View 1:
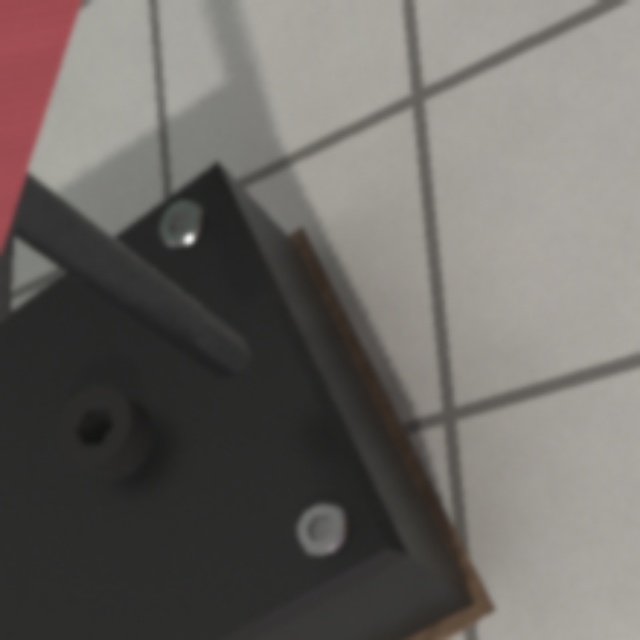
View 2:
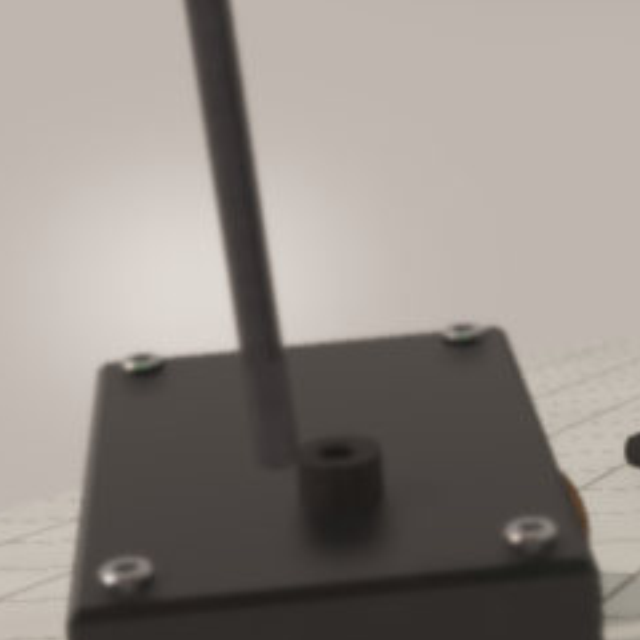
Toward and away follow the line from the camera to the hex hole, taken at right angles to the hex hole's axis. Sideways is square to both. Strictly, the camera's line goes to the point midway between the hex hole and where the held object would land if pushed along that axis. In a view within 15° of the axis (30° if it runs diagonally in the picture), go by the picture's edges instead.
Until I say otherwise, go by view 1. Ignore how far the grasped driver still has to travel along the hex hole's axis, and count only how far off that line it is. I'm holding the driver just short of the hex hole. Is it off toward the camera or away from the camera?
It's off toward the camera.
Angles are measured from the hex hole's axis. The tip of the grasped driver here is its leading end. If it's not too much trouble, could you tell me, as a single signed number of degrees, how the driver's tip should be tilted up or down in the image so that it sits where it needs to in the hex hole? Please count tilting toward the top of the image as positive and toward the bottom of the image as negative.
-2°
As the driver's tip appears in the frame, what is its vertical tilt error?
Tip tilted up
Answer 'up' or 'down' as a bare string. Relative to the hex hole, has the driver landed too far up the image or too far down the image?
up
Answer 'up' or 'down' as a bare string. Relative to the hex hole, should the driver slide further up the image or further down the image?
down
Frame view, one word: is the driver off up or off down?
up
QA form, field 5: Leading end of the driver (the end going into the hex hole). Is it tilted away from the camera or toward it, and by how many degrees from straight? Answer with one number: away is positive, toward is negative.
3°
